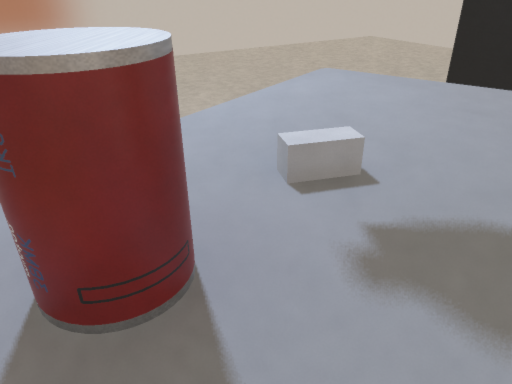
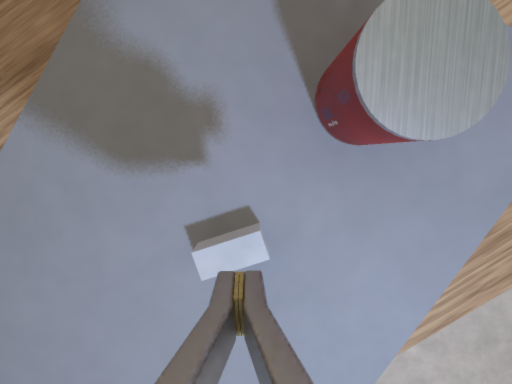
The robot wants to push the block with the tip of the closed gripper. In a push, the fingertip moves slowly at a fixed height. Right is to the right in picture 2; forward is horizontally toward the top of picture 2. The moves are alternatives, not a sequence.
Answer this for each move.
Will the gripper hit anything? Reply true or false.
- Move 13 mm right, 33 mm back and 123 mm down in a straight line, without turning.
true
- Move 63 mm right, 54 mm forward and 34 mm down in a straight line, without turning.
false
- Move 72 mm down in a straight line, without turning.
false
